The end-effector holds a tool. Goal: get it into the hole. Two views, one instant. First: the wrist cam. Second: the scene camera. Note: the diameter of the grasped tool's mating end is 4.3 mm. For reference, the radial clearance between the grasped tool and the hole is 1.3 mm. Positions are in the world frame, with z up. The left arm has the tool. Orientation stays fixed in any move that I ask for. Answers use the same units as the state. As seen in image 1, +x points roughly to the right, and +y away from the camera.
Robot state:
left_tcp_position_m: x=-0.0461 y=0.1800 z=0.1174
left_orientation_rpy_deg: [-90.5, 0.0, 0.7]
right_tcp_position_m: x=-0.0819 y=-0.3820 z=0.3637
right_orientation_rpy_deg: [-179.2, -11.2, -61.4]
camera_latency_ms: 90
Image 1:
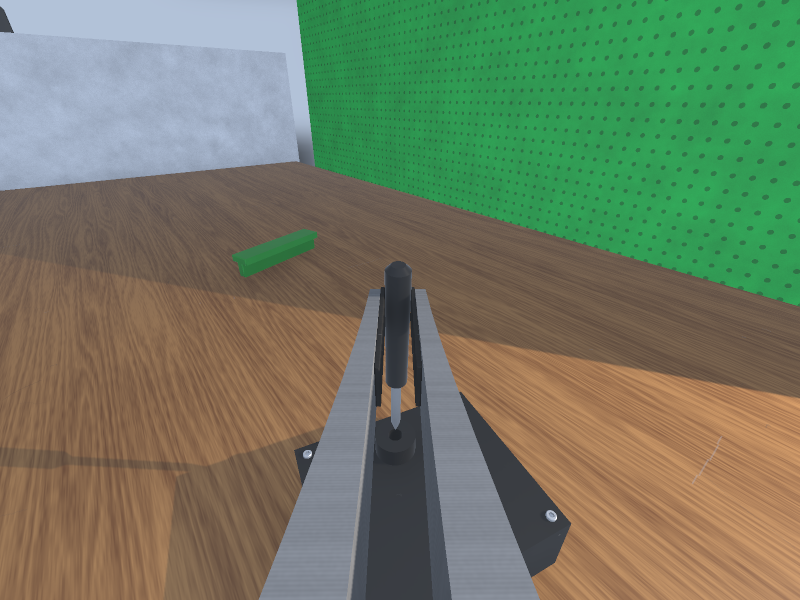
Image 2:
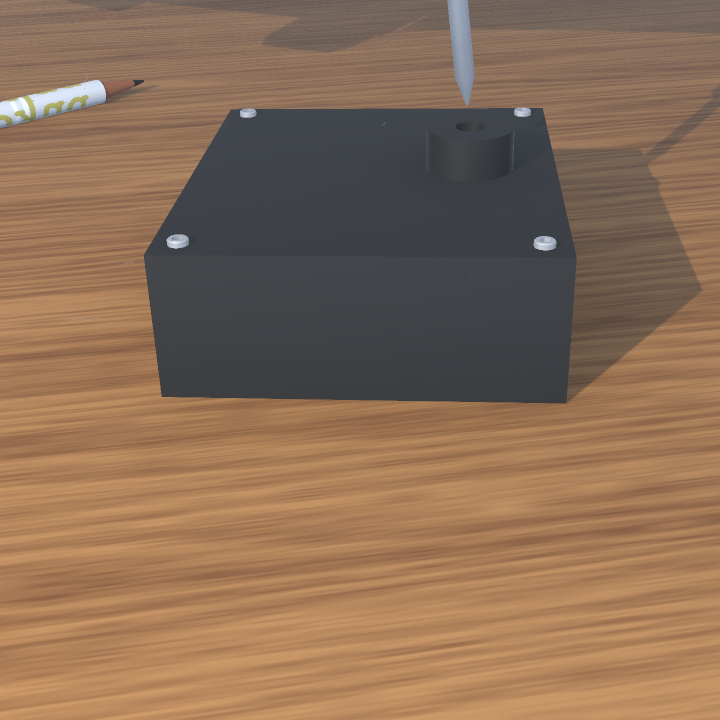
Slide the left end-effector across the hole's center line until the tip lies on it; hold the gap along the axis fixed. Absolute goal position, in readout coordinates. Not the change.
x=-0.0462 y=0.1808 z=0.1174
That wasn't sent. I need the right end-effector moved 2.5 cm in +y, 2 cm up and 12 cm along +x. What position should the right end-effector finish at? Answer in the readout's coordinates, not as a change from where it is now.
x=0.0381 y=-0.3570 z=0.3837
